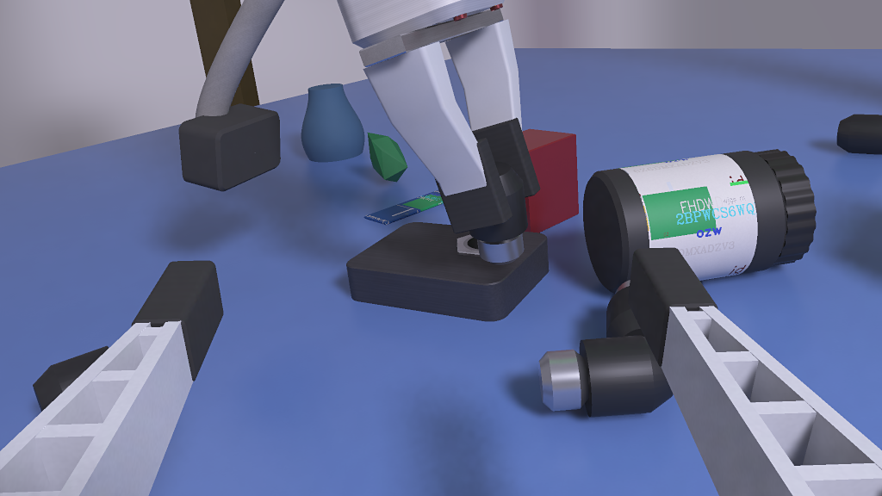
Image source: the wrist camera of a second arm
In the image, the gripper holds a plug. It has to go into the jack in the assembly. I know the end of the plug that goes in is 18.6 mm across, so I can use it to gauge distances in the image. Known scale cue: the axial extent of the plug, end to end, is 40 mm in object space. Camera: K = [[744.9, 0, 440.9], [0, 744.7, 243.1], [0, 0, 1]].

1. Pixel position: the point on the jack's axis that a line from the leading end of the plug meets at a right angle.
(487, 234)
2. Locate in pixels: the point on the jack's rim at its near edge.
(488, 249)
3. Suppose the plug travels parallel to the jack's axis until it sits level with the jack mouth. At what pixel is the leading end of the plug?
(502, 264)
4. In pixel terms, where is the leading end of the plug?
(502, 256)
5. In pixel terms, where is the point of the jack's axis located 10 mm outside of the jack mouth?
(486, 220)
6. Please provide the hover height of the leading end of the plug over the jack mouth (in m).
0.003 m
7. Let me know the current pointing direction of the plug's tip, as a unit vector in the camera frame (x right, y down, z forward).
[0.15, 0.87, 0.47]
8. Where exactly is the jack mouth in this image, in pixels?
(488, 241)
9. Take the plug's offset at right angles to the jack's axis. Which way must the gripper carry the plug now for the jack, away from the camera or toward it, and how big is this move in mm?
Away from the camera, 28 mm.
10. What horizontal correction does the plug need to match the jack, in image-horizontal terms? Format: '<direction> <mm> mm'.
left 6 mm
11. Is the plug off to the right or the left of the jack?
It's off to the right.
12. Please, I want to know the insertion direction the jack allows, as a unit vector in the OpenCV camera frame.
[0.10, 0.93, 0.36]
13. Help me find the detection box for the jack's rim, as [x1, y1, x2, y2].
[467, 234, 509, 249]
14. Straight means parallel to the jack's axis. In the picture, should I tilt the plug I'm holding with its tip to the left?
Yes
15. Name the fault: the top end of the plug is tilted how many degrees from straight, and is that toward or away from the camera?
8 degrees toward the camera
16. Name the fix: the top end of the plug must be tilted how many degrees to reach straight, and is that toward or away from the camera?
8 degrees away from the camera
